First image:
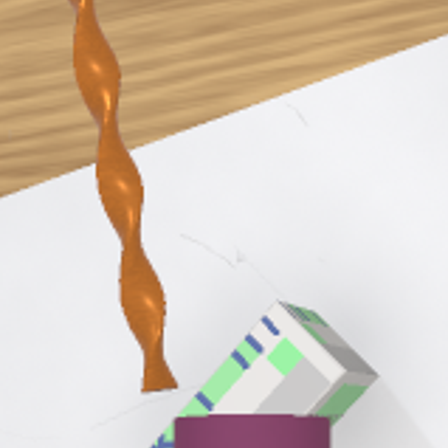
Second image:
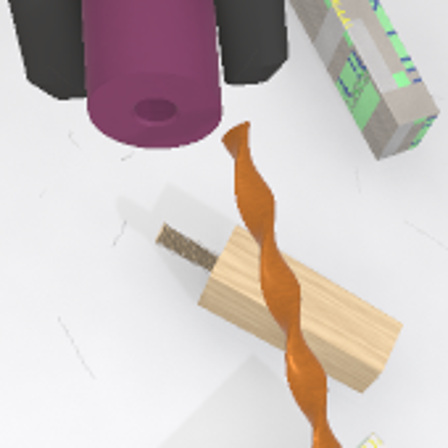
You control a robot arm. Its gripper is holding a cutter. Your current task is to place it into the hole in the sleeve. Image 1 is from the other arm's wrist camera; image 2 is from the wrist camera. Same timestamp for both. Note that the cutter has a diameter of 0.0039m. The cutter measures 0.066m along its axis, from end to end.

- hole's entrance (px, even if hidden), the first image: (252,419)
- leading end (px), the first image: (160,389)
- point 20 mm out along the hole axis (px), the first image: (252,183)
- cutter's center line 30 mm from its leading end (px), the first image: (91,40)
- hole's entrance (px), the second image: (155,112)
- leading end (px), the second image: (235,131)
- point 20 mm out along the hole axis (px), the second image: (167,298)
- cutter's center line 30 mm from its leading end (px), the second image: (314,404)
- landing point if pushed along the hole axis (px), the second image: (233,108)
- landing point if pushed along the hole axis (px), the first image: (160,419)
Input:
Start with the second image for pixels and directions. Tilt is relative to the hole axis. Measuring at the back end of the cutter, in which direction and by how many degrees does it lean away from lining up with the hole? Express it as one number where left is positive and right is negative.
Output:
-11°
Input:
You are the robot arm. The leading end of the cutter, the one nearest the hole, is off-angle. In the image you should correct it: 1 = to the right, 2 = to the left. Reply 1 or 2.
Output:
1
